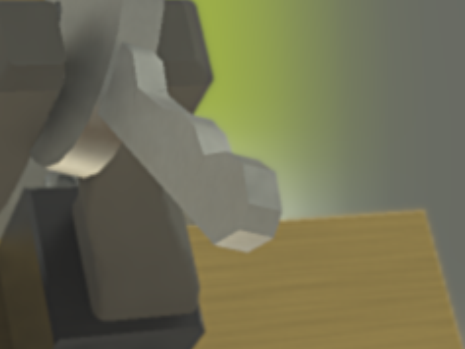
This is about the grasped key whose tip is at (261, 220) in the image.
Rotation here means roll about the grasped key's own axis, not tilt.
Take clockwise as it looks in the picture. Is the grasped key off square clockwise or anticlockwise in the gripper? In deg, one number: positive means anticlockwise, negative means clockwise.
-16
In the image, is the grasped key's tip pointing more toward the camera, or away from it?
Toward
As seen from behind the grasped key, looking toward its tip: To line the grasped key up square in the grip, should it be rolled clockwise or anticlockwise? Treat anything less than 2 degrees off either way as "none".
Clockwise
